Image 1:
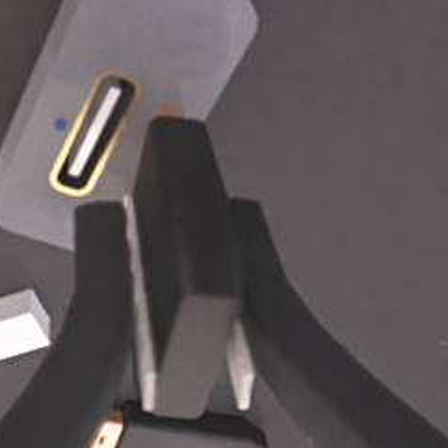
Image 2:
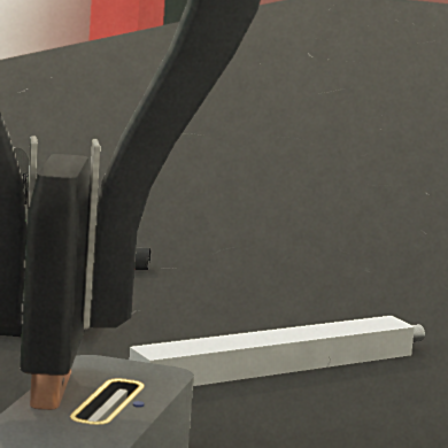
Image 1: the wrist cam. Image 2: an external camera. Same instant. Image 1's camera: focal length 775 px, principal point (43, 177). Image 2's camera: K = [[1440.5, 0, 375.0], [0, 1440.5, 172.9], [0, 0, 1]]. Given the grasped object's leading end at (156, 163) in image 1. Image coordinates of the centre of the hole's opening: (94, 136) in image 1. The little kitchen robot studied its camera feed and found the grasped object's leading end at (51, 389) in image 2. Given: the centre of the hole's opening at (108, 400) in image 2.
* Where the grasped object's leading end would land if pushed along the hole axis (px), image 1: (156, 163)
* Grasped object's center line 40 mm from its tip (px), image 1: (190, 349)

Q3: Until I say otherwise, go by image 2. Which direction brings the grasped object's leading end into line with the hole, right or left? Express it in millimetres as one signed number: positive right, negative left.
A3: 10.3

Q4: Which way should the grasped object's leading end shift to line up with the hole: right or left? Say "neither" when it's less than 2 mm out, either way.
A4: Right
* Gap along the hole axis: 0.2 mm
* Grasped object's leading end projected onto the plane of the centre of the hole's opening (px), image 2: (51, 390)
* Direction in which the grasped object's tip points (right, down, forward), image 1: [0.02, -0.56, 0.83]

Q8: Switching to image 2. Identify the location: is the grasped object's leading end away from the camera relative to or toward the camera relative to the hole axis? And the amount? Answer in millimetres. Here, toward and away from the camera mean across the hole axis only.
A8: Away, 4.7 mm

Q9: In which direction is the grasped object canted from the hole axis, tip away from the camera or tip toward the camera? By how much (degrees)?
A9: 0°
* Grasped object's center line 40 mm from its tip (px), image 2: (63, 174)

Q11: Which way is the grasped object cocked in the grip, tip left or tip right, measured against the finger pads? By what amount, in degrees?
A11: 0°

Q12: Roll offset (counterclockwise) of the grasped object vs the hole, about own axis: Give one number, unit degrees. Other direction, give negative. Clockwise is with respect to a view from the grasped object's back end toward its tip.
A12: 14
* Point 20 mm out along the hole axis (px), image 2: (115, 294)

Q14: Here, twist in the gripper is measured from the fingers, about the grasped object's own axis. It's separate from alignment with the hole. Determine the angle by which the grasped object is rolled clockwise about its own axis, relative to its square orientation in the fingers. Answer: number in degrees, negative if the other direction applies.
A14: 10
